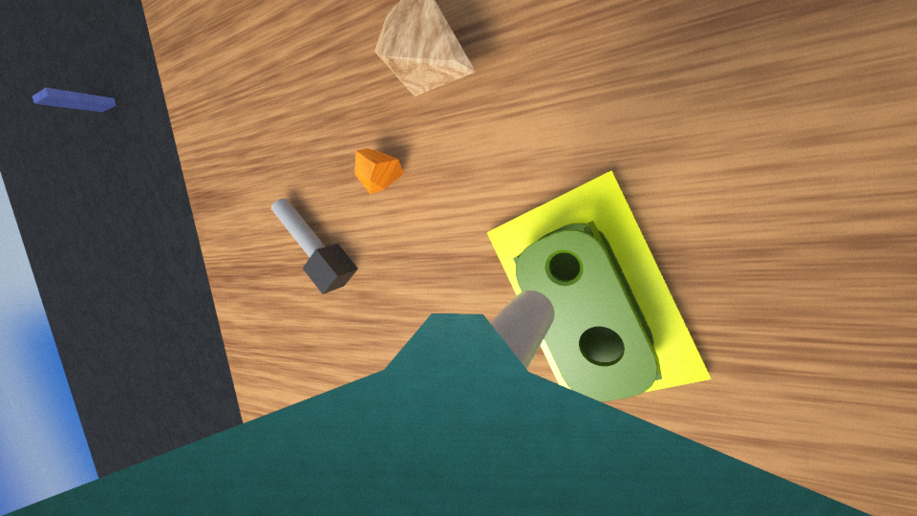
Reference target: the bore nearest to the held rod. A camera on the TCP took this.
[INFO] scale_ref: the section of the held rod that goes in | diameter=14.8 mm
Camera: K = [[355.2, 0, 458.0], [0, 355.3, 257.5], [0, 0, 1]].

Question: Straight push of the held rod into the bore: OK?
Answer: Yes. It's lined up and straight, so slide it straight in.
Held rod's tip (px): (532, 311)
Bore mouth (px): (563, 268)
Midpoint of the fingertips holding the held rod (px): (456, 399)
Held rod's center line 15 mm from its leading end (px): (519, 328)
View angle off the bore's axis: 15.7 degrees
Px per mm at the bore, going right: 2.1
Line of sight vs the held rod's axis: 24.1 degrees
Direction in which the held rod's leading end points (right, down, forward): [0.43, -0.19, 0.88]
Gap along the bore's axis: 65.4 mm
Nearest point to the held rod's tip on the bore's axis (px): (532, 311)
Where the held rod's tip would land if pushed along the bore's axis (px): (563, 268)
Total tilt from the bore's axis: 0.4 degrees
